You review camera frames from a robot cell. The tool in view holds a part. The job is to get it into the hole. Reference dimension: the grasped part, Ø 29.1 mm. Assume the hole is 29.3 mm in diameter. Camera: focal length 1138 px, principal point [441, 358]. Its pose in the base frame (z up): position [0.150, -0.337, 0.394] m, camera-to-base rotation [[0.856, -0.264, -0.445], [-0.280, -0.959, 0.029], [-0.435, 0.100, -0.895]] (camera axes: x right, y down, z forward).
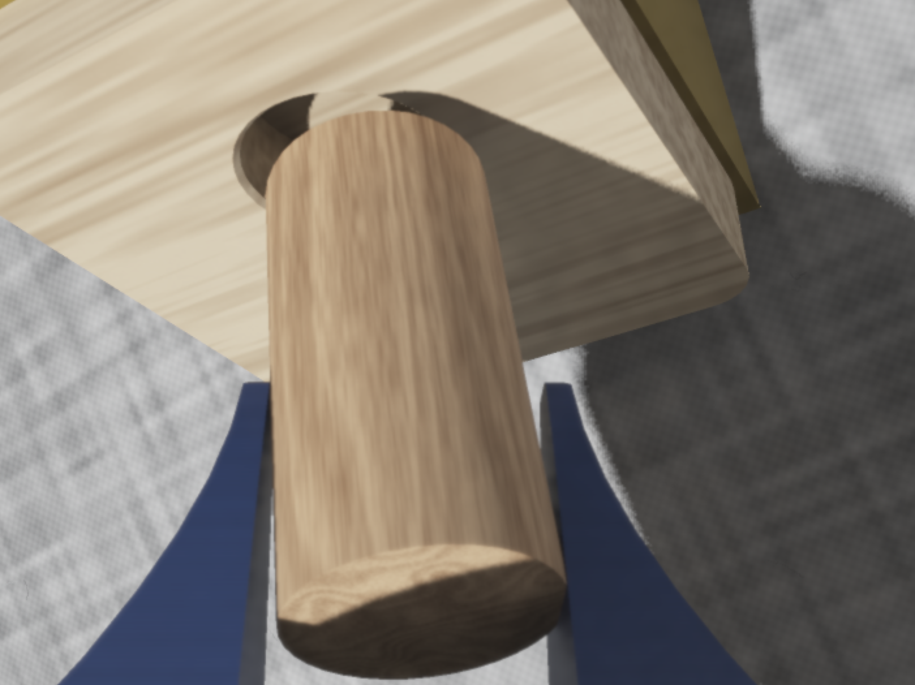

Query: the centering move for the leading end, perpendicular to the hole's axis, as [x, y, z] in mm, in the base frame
[-6.9, -1.1, -1.8]

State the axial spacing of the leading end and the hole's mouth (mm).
9

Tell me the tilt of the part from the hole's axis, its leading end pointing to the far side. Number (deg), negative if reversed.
10

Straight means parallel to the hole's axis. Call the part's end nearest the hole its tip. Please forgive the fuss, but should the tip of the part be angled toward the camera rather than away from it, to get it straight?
Yes

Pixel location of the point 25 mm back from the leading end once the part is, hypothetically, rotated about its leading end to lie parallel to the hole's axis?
[374, 363]

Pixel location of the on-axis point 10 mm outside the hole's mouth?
[343, 226]

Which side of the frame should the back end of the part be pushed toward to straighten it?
Left

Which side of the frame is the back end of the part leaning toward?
Right

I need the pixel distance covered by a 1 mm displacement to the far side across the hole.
4.5

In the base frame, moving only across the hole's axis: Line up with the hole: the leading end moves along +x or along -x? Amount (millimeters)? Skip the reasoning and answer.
7 mm -x

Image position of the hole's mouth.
[345, 168]

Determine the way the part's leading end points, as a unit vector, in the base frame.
[-0.17, 0.79, -0.58]

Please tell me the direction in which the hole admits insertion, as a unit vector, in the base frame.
[0.00, 0.86, -0.52]

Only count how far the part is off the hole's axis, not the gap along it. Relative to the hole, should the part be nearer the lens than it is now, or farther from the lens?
Farther

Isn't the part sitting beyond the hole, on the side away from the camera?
No
